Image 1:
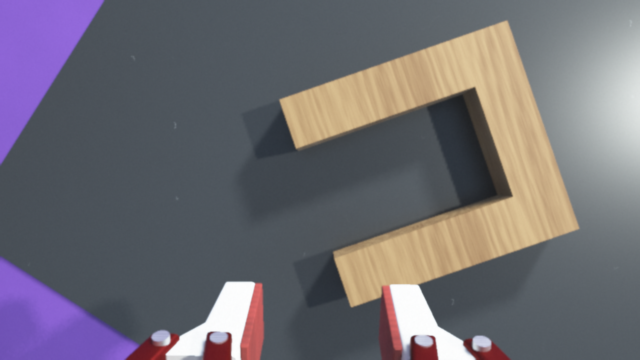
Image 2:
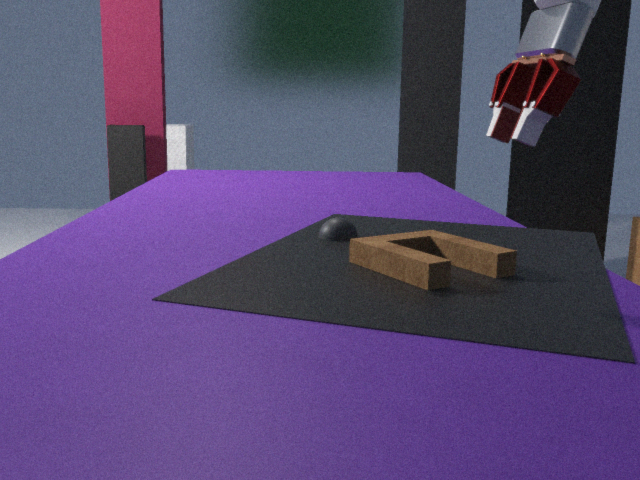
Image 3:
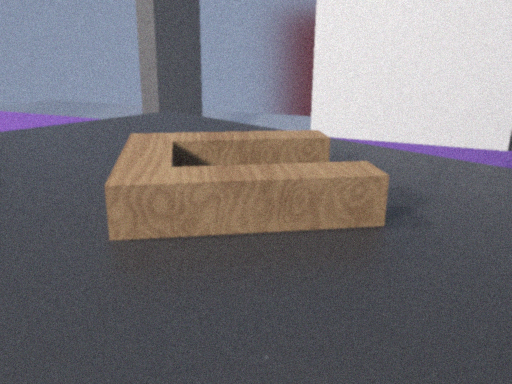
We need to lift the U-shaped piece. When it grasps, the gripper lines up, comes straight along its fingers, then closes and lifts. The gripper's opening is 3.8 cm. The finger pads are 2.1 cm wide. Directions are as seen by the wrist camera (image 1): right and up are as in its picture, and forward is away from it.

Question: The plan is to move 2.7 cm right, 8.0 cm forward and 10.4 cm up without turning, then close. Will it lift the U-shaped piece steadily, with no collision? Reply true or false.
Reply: false

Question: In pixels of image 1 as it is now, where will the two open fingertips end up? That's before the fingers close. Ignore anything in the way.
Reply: [337, 50] and [417, 51]

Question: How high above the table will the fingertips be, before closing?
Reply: 5.8 cm

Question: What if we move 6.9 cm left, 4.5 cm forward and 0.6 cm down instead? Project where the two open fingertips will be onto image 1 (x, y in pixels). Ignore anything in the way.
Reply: [107, 296] and [199, 298]

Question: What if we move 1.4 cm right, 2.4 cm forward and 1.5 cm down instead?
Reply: [307, 336] and [410, 337]

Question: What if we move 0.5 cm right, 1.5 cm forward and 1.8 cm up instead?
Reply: [280, 249] and [388, 251]
